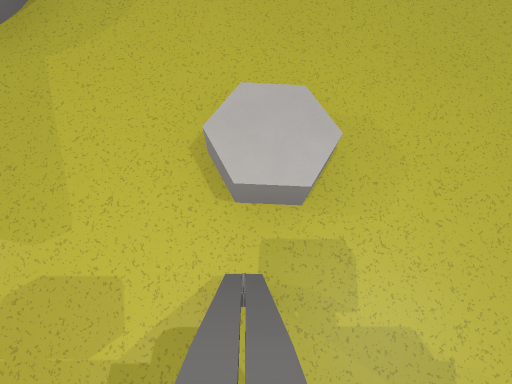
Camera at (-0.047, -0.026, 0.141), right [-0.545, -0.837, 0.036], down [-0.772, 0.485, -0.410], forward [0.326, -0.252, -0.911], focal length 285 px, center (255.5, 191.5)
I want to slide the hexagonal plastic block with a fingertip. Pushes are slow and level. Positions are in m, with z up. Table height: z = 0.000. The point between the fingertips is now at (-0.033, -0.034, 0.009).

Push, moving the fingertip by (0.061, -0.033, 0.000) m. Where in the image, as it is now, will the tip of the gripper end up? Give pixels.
(235, 147)

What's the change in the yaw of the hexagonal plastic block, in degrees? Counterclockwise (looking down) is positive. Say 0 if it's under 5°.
-24

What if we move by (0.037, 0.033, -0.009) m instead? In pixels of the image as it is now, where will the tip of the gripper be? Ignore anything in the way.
(145, 254)
